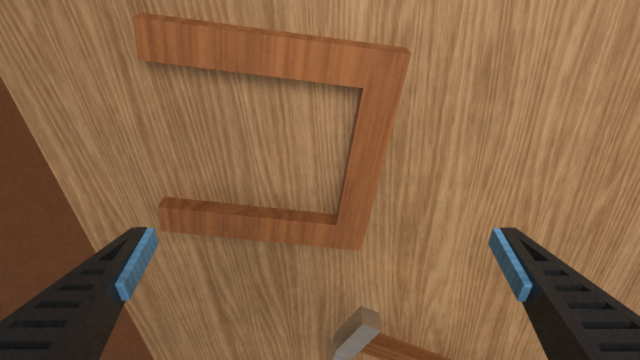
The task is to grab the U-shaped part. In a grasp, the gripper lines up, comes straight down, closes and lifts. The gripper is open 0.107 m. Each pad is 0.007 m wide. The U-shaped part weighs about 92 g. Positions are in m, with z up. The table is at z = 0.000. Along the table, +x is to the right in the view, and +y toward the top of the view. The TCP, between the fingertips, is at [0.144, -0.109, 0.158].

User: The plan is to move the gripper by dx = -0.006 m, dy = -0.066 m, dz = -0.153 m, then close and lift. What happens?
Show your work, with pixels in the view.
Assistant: Open fingertips: [242, 163] and [386, 163]
Their height above the table: 0.005 m
Way in: clear.
The fingers overlap it by 0.009 m from their tips.
Width at the pads: 0.025 m
Once gripped, the pads press on it about 10° from head-on.
Weight: about 92 g
Center of mass: [293, 153], 0.052 m horizontally from the middle of where it's gripped
The pads can hold that.
Answer: It's held firmly, and lifts cleanly.
